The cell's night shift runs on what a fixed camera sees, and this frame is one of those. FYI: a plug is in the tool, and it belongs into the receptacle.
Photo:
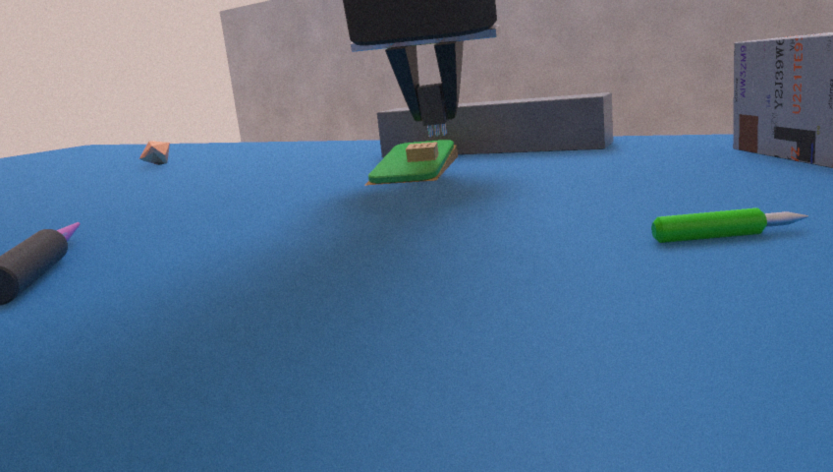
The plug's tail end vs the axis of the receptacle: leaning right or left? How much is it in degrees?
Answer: left, 3°

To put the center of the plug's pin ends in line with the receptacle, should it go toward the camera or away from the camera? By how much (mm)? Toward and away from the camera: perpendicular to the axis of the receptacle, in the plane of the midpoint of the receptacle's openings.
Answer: Hard to tell from this view: probably between 5.0 mm toward and 10.0 mm away. A closer look or another angle would help.

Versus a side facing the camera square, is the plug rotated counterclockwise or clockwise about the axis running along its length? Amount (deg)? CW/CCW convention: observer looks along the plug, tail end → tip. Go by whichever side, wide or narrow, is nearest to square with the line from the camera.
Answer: Unclear from this view: probably between 29° clockwise and 1° clockwise. I'd look again from closer, or from another side.

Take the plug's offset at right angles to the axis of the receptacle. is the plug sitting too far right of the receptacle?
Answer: yes

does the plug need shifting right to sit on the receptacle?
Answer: no

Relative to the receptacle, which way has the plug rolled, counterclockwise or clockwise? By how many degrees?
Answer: Can't tell exactly from this view: probably between 18° clockwise and 10° counterclockwise. I'd look again from closer, or from another side.

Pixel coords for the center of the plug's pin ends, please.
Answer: (438, 135)

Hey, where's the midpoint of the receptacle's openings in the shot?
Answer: (421, 145)

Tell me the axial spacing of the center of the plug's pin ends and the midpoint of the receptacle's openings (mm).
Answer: 7.5 mm

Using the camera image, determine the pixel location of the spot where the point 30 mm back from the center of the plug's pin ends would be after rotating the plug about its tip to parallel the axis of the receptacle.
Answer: (433, 93)

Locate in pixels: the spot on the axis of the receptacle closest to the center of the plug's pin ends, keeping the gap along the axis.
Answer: (420, 135)

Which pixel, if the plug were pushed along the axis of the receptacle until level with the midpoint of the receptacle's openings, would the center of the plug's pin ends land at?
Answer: (439, 145)
